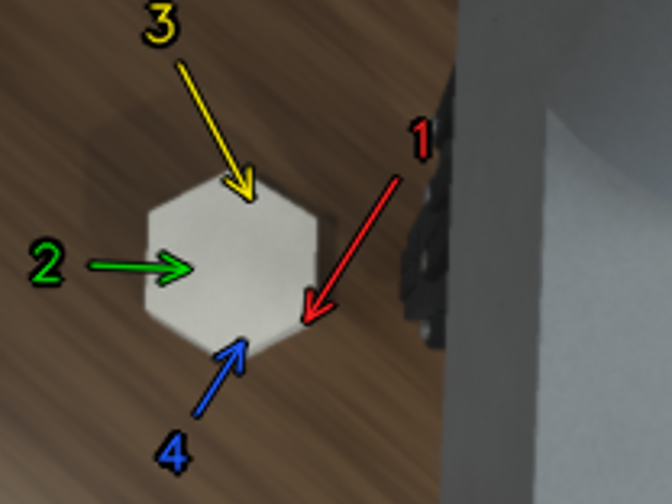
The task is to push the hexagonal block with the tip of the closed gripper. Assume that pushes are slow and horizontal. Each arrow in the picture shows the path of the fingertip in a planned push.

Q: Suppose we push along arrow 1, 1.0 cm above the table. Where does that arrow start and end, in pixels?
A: From (396, 179) to (307, 319)

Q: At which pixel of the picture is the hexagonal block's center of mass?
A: (232, 270)

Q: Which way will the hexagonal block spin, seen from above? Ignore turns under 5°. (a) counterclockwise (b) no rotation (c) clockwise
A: c
